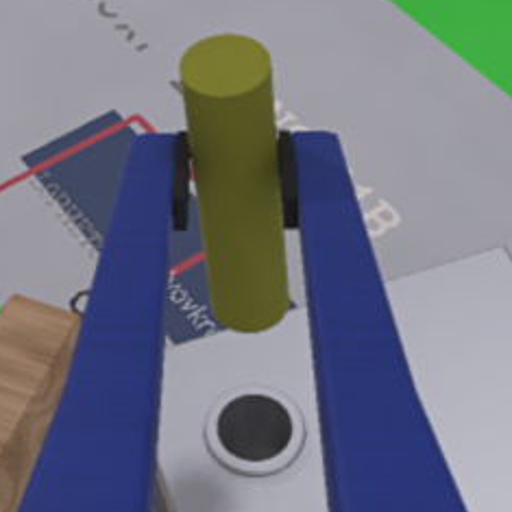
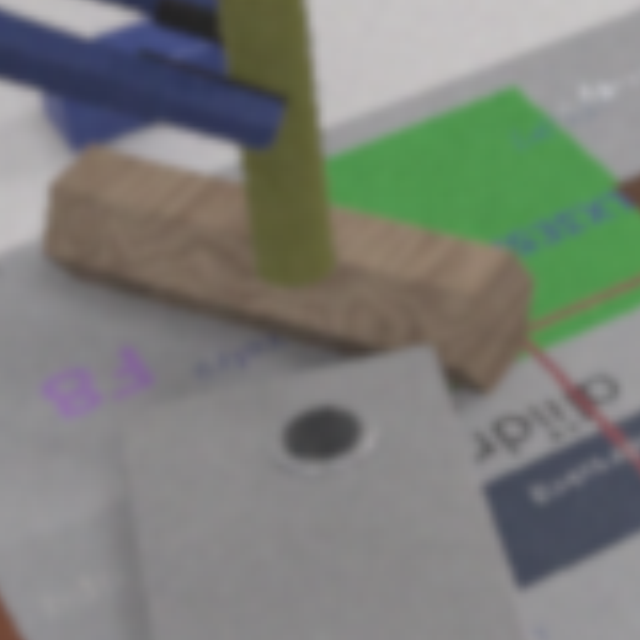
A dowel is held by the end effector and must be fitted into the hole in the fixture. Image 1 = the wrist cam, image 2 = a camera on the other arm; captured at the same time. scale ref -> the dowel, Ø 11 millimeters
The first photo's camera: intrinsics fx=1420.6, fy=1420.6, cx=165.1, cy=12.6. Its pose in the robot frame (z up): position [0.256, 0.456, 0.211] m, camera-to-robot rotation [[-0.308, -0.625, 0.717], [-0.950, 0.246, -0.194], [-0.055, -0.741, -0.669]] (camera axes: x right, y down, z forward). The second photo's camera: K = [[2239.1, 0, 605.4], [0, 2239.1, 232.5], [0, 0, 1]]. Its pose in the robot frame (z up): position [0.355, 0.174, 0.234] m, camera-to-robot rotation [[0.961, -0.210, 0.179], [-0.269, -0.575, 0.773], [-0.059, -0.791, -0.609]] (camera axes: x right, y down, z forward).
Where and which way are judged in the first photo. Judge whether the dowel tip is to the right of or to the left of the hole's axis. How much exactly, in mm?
0 mm
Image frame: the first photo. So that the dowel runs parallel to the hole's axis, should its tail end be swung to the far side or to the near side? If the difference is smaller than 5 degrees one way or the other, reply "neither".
neither
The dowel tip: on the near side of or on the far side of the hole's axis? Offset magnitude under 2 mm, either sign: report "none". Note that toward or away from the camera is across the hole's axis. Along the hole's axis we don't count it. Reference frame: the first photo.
none
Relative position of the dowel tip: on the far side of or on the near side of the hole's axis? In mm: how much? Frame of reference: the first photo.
1 mm to the far side
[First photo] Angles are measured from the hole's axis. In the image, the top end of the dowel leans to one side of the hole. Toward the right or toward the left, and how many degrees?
Toward the left, 3°
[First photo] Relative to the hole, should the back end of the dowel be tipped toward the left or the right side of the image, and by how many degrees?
Toward the right side, 3 degrees
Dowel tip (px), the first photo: x=250, y=301
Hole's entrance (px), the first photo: x=254, y=427
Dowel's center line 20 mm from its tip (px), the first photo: x=239, y=203
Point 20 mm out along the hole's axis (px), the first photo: x=252, y=351
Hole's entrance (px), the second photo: x=321, y=433
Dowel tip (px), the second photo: x=295, y=264
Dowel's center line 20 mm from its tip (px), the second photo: x=279, y=139
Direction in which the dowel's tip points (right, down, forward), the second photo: [0.02, 0.82, 0.57]
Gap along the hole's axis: 31 mm
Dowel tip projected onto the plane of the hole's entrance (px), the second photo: x=326, y=432
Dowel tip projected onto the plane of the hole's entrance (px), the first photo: x=253, y=423
